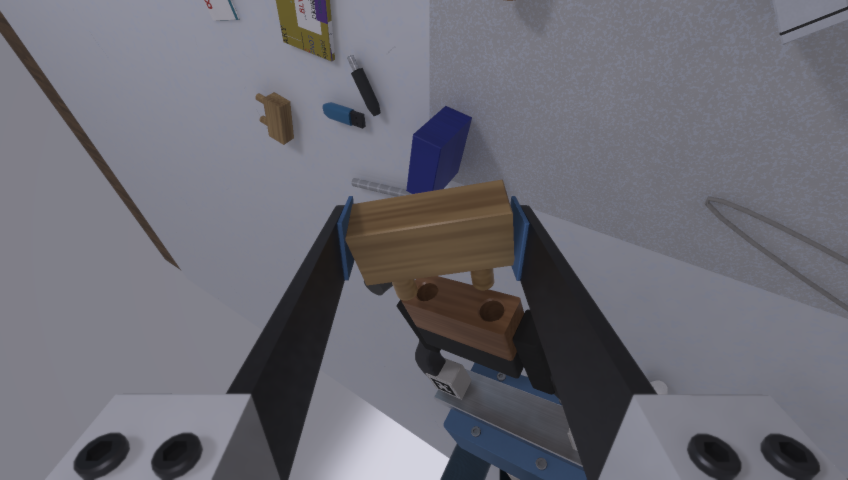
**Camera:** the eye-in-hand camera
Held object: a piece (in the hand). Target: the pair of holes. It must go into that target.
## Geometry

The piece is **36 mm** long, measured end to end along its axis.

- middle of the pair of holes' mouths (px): (457, 299)
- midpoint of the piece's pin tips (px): (444, 287)
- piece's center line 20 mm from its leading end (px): (435, 246)
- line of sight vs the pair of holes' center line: 41°
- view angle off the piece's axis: 39°
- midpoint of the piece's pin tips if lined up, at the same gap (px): (452, 289)
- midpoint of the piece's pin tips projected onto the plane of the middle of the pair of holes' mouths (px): (449, 297)

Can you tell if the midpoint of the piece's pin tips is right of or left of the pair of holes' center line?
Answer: left

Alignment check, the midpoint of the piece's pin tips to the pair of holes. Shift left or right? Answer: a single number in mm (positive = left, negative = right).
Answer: -2.2

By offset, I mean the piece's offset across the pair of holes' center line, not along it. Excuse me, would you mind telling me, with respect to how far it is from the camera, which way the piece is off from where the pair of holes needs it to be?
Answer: Too far from the camera

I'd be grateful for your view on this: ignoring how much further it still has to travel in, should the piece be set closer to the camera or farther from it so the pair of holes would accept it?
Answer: closer

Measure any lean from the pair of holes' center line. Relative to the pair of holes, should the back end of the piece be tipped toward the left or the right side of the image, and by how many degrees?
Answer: Toward the left side, 7 degrees

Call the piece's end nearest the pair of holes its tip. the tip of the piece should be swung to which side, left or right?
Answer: right

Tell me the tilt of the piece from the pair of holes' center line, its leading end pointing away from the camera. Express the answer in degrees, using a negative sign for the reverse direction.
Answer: 4

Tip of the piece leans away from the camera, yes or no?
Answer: Yes

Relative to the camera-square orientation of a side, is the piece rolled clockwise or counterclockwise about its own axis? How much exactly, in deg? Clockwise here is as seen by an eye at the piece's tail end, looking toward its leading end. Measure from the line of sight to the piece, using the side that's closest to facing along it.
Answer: 7° clockwise

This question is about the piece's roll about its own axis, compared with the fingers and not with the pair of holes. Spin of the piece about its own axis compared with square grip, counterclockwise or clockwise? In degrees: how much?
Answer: 1° counterclockwise

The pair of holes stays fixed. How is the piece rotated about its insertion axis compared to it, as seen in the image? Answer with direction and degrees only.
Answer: counterclockwise 33 degrees

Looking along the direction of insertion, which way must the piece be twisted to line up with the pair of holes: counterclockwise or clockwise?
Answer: clockwise
